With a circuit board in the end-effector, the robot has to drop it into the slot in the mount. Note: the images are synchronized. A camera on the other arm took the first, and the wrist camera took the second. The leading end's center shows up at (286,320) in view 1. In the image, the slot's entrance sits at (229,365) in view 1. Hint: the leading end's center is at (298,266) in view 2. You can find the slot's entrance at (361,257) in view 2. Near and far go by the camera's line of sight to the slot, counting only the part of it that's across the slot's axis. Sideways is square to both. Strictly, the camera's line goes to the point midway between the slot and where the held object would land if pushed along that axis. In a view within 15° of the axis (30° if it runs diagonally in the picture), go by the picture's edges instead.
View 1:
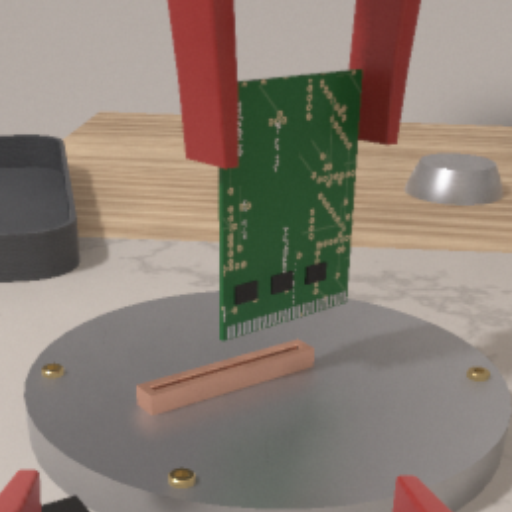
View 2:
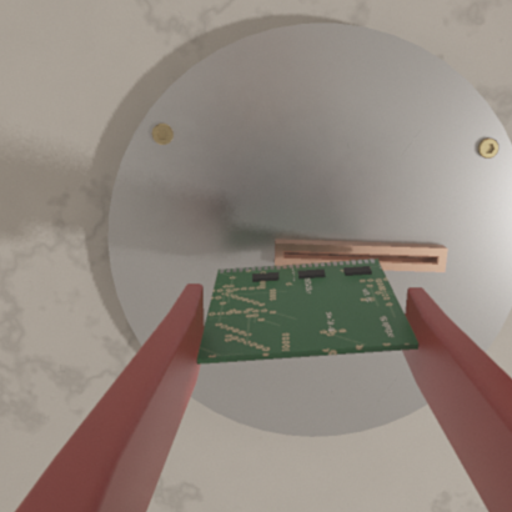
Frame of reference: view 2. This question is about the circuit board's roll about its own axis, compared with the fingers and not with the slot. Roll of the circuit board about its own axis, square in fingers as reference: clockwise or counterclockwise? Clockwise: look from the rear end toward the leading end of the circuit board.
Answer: Counterclockwise
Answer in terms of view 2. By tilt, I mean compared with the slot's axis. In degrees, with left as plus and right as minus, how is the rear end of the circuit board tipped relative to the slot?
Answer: +2.0°
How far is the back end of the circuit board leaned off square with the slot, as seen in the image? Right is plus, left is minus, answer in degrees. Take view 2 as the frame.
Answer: -2.0°
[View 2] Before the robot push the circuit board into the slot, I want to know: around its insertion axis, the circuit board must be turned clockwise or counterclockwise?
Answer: Clockwise
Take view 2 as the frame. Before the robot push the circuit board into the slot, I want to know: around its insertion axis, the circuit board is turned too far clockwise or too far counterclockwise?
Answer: Too far counterclockwise
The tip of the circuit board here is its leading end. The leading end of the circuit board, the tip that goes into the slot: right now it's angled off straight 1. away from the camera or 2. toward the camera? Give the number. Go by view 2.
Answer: 2
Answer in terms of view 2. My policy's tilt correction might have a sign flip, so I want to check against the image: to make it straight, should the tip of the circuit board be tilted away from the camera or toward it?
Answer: The tip should be tilted away from the camera.
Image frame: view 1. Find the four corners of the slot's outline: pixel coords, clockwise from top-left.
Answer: (151,386), (296,344), (300,347), (155,389)
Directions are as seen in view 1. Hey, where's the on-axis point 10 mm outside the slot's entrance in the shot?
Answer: (229,333)
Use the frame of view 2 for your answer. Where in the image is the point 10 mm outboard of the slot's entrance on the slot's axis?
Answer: (365,265)
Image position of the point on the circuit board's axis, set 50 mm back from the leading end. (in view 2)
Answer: (305,326)
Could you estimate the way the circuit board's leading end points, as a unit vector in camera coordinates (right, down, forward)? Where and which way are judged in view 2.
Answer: [-0.04, -0.36, 0.93]
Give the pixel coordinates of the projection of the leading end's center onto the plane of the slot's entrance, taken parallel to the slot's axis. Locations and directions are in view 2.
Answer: (296,259)
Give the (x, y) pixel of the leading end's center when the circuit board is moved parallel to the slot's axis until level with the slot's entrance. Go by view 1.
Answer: (285,347)
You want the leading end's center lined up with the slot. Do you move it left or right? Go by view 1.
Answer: Left
